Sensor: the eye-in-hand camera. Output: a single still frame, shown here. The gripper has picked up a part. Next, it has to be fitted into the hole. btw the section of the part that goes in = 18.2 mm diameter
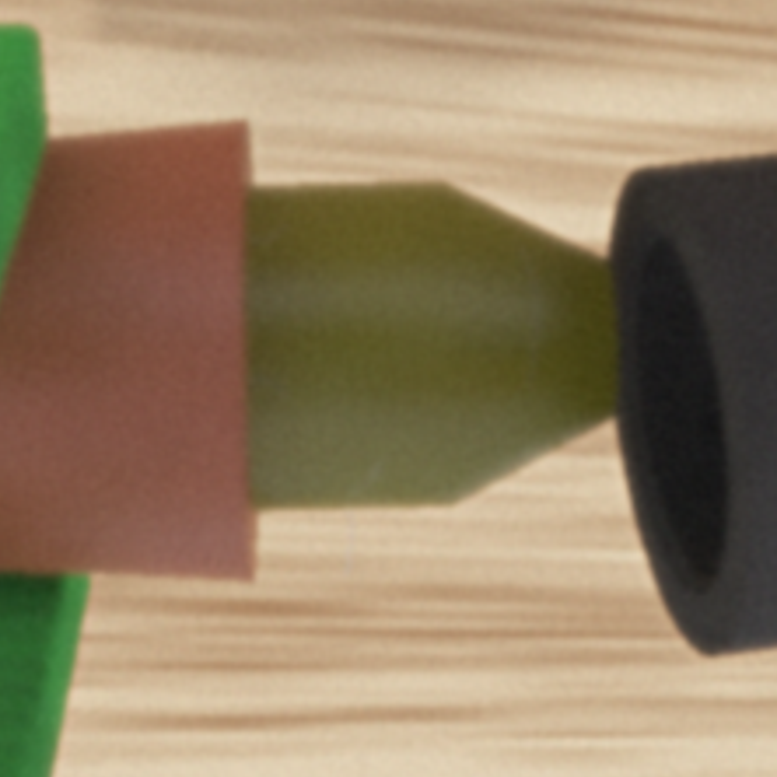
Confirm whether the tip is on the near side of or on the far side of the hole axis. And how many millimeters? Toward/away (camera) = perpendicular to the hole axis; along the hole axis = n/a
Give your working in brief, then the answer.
Tip at [607, 338], hole at [670, 407]
Gap along the axis ≈ 2.4 mm
Pushed straight in, it lands at [647, 333]
Its miss has a component of 12.6 px to the far side
Scale that way ≈ 4.65 px/mm
Offset = 12.6 / 4.65 = 2.7 mm
Final answer: 2.7 mm to the far side
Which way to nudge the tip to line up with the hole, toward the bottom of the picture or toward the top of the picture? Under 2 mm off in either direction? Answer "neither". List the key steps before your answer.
Tip at [607, 338], hole at [670, 407]
Gap along the axis ≈ 2.4 mm
Pushed straight in, it lands at [647, 333]
Its miss has a component of 75.5 px toward the top of the picture
Scale that way ≈ 18.24 px/mm
Offset = 75.5 / 18.24 = 4.1 mm
Final answer: Down
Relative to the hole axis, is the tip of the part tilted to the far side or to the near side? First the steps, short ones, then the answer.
If it were straight, the part would be seen about 76° from end-on
It's seen about 83° from end-on
Its rear end leans 83 - 76 = 7° to the far side, so its tip points to the near side
Final answer: Near side
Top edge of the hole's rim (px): [646, 238]
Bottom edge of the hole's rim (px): [693, 580]
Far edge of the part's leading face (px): [597, 341]
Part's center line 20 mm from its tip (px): [252, 346]
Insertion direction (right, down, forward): [0.99, -0.09, 0.15]
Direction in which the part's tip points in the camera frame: [1.00, -0.02, 0.01]
